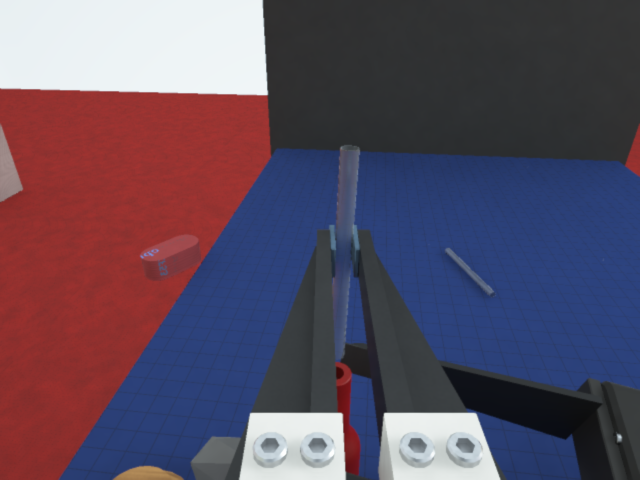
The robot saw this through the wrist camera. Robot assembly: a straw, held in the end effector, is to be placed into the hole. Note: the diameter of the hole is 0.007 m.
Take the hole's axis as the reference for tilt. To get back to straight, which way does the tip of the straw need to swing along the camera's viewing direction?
Away from the camera
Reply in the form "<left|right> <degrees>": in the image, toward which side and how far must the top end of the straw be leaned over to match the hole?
left 2
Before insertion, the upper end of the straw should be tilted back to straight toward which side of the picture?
Left
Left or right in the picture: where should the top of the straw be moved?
Left
